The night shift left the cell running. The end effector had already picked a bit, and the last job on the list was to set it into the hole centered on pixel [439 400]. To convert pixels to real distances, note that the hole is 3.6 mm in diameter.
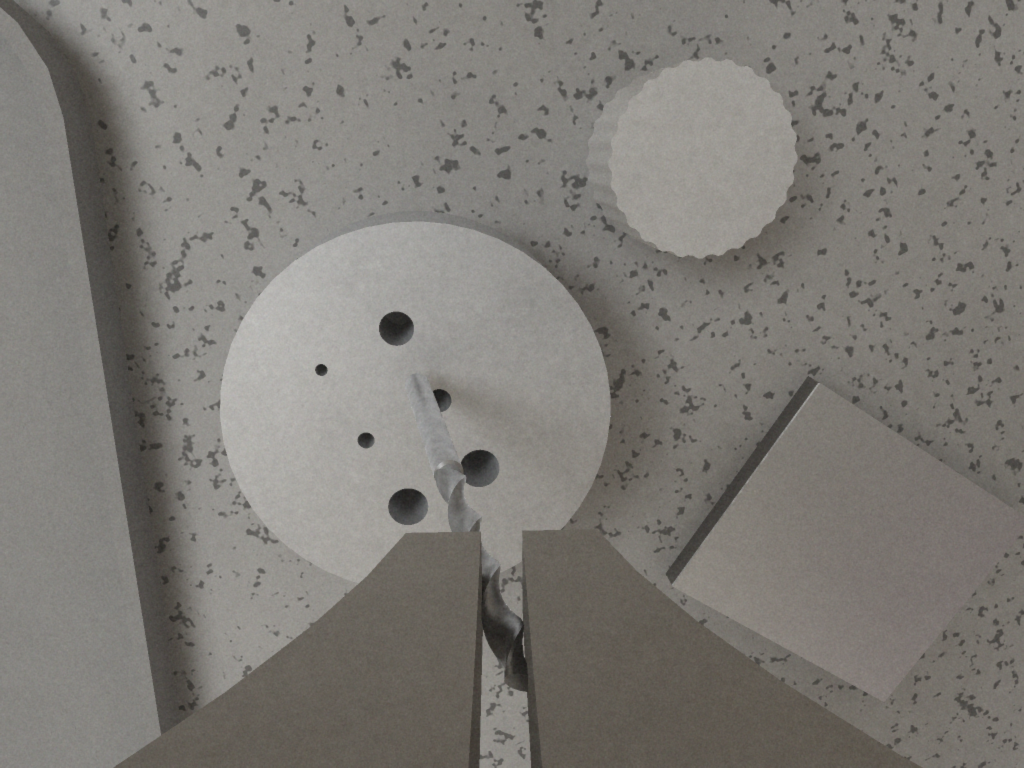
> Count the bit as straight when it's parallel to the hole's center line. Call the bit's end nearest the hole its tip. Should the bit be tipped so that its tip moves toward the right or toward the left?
Its tip should move toward the right.
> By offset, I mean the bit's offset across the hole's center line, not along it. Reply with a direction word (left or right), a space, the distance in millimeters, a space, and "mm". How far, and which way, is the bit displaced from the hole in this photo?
left 3.2 mm
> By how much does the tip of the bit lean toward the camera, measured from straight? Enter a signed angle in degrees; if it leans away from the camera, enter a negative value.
7°
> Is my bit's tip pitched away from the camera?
No.
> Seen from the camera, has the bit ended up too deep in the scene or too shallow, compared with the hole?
Too shallow
